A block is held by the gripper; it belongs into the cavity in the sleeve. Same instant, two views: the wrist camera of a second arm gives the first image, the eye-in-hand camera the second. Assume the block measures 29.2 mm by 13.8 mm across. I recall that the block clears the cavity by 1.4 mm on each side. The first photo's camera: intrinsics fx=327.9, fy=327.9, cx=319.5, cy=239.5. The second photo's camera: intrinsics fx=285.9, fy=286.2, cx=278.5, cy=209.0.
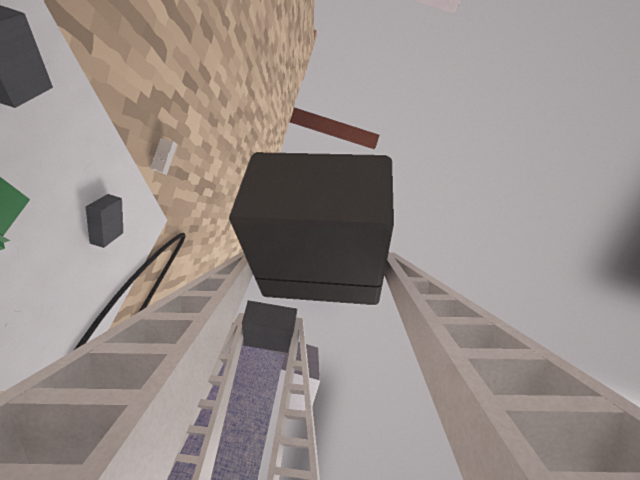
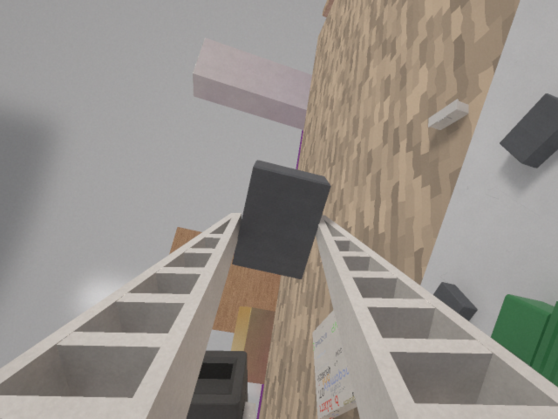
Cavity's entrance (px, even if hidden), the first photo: (322, 267)
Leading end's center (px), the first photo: (270, 315)
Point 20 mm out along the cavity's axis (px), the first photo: (325, 291)
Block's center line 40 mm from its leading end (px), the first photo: (268, 338)
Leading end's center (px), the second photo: (267, 264)
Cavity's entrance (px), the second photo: (197, 373)
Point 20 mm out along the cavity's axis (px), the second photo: (194, 340)
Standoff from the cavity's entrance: 59.0 mm
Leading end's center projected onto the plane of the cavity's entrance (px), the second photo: (266, 369)
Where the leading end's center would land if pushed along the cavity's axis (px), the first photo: (245, 256)

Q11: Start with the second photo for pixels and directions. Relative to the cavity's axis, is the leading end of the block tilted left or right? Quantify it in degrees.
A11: Left, 12°

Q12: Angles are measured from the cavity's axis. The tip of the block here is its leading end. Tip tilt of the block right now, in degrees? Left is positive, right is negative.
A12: +12°

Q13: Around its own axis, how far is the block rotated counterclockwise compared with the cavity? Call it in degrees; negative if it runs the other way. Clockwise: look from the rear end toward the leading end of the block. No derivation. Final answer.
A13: 0

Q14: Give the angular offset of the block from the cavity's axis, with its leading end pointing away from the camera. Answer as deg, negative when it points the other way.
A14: 3

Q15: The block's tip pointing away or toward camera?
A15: away

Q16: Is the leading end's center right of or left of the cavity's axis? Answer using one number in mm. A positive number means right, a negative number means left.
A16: 33.3

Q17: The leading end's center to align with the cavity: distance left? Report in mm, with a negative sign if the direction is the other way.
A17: 33.3
